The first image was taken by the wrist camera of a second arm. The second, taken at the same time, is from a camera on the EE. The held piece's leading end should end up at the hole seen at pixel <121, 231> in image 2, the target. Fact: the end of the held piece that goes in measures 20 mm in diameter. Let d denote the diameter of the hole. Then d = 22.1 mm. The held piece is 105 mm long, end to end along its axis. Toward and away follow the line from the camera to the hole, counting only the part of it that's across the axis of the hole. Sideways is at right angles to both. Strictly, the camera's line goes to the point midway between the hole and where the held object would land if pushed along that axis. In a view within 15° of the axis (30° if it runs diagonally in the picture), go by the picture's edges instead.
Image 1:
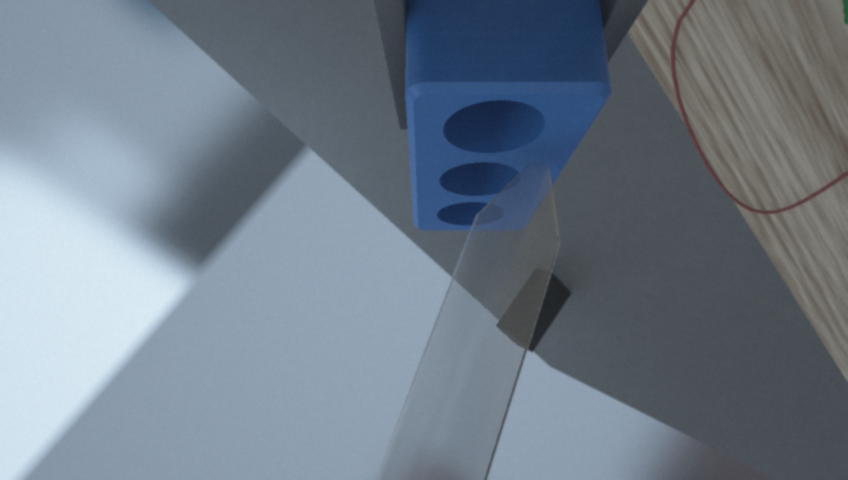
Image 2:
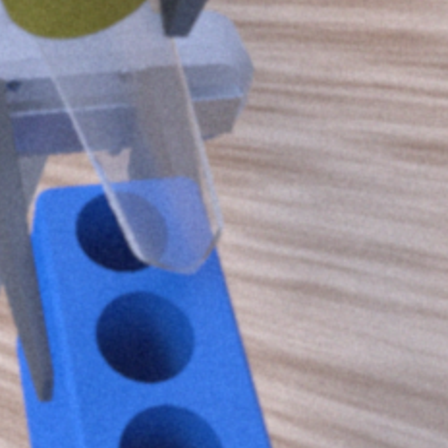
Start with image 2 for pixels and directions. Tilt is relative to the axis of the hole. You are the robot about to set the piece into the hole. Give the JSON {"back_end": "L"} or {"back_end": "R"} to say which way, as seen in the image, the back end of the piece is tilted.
{"back_end": "L"}
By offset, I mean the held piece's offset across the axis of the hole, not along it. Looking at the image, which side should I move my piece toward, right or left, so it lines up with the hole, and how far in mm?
Left, 16.9 mm
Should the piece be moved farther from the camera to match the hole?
Yes
